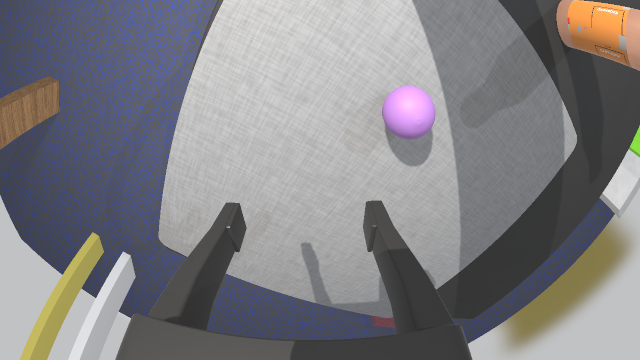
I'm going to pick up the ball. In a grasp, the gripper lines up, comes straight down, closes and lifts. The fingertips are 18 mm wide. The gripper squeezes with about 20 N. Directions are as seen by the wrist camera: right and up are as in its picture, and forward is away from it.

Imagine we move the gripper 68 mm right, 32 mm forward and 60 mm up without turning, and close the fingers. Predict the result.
It's held firmly, and lifts cleanly.

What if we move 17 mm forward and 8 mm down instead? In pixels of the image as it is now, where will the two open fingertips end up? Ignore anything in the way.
(252, 225) and (358, 224)

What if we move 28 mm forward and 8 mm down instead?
(257, 221) and (356, 220)

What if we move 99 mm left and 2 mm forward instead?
(118, 207) and (188, 210)

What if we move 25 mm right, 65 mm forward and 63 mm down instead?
(301, 279) and (377, 276)

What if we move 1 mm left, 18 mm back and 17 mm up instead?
(228, 184) and (368, 182)

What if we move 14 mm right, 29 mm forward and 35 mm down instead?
(279, 261) and (375, 259)

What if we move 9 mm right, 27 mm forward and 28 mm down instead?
(271, 251) and (369, 249)
